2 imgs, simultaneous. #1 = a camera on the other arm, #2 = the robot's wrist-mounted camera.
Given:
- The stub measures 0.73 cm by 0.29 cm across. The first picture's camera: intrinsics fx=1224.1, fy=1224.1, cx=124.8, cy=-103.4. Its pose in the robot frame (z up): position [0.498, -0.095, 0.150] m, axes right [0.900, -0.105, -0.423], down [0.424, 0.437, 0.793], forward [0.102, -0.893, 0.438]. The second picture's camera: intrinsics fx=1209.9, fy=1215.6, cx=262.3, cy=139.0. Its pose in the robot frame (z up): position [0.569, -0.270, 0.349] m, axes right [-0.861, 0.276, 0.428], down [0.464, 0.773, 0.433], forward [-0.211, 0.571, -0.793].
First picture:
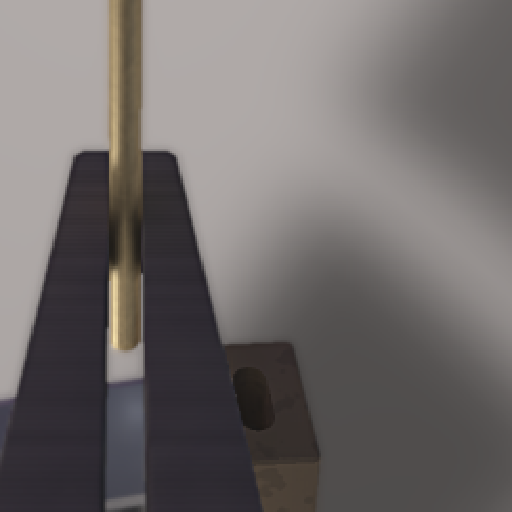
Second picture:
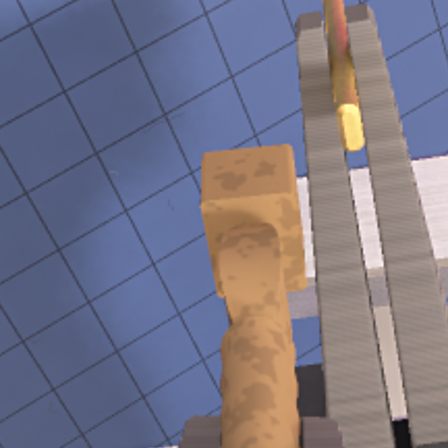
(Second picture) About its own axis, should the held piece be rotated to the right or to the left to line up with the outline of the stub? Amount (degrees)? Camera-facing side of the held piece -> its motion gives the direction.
4° left

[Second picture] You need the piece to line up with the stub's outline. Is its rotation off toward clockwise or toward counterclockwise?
It's off toward clockwise.

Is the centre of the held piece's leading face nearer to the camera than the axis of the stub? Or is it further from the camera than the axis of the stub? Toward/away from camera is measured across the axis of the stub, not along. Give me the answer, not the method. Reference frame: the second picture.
further

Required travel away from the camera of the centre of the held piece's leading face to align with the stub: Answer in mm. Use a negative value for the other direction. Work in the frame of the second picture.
-3

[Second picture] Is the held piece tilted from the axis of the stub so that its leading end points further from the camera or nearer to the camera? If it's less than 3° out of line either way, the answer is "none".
none
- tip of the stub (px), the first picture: (125, 328)
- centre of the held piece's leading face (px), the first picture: (253, 398)
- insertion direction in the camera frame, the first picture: [0.00, -0.90, -0.44]
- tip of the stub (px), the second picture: (350, 131)
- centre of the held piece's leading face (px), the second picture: (253, 195)
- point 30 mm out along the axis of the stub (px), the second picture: (373, 303)
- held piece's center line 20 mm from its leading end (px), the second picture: (257, 317)
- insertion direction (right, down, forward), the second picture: [-0.02, -0.59, 0.81]
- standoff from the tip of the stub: 7 mm
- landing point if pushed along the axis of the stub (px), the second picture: (252, 158)
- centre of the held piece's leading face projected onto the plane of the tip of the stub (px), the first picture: (256, 343)

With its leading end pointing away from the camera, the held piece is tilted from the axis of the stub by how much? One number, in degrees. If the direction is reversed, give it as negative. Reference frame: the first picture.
1

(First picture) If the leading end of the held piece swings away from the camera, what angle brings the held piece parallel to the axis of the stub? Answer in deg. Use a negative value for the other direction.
-1

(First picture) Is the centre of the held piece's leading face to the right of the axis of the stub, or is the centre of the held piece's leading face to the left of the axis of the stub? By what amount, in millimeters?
13 mm right

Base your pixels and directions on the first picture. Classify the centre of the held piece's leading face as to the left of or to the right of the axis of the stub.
right
